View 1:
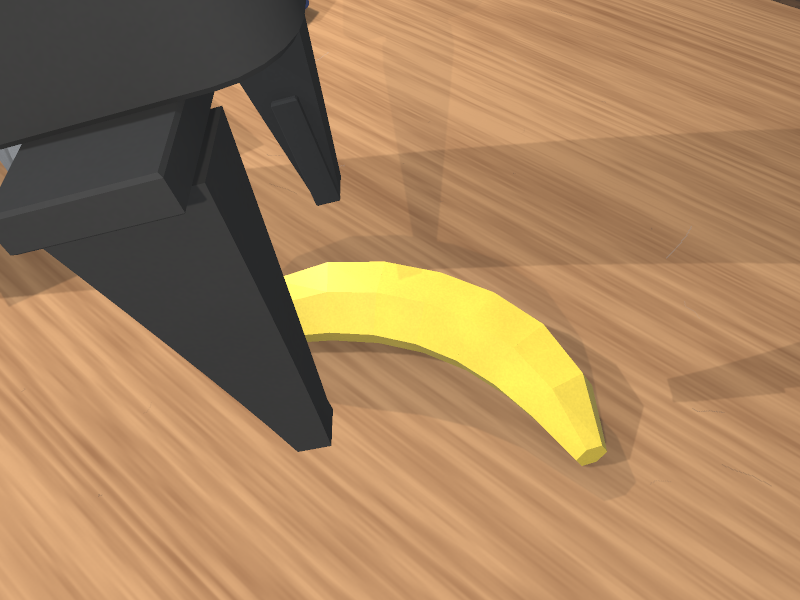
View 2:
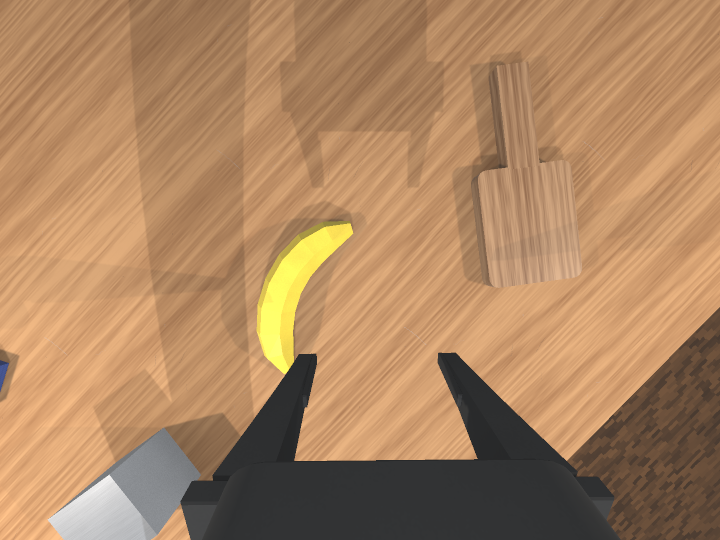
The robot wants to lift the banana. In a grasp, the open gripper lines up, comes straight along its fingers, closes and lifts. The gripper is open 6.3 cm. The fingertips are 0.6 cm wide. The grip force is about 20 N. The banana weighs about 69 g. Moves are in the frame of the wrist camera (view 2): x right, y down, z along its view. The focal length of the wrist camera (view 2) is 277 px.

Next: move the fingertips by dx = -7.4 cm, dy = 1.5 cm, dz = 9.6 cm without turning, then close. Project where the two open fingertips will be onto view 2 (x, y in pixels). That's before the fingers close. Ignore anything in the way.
(249, 340) and (321, 339)

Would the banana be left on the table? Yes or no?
No

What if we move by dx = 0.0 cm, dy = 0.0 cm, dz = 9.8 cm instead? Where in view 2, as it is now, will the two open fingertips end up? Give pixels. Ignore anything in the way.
(334, 322) and (406, 321)

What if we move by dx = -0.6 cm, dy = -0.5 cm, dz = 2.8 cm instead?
(314, 335) and (415, 334)
